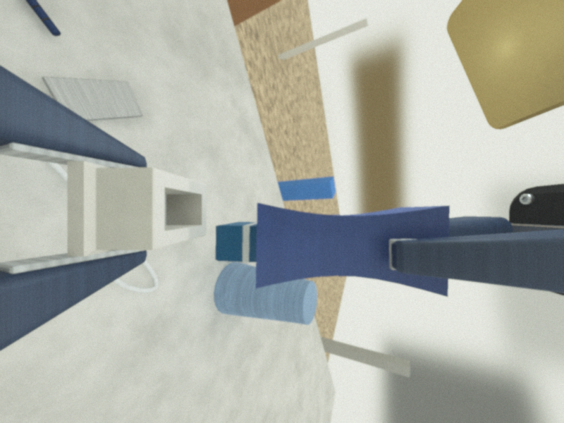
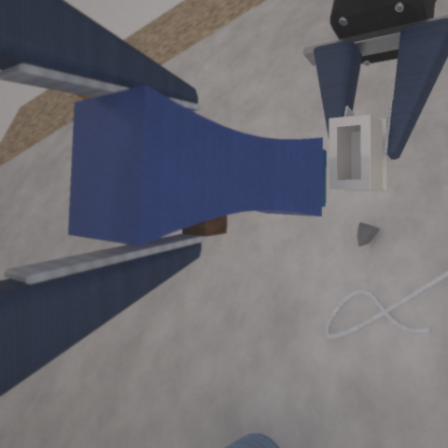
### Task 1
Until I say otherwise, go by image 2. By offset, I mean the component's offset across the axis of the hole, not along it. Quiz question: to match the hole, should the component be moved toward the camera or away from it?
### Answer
Toward it
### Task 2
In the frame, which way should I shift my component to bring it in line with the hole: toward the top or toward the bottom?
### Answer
top
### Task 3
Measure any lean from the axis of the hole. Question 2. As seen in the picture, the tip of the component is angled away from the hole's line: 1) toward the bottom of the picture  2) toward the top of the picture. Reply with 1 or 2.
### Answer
1
